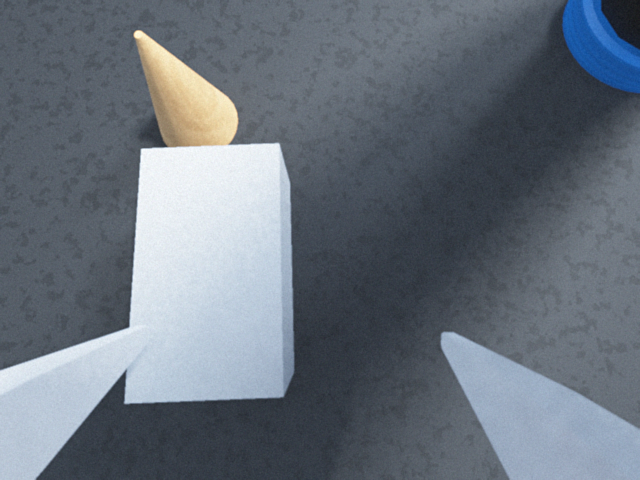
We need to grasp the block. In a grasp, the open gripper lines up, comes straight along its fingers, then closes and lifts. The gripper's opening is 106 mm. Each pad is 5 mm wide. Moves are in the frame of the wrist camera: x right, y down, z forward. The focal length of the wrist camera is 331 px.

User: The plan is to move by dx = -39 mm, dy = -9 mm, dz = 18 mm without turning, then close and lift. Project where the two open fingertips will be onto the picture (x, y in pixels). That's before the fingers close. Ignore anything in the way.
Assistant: (79, 298) and (332, 303)

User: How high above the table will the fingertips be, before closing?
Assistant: 47 mm

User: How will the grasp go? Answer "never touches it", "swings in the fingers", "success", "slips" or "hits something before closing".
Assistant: success

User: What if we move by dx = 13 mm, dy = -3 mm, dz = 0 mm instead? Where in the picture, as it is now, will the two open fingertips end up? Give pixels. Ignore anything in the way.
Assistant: (185, 323) and (477, 329)

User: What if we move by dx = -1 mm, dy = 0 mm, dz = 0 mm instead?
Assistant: (146, 332) and (438, 338)

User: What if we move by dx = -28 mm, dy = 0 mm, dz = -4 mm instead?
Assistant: (63, 335) and (364, 342)
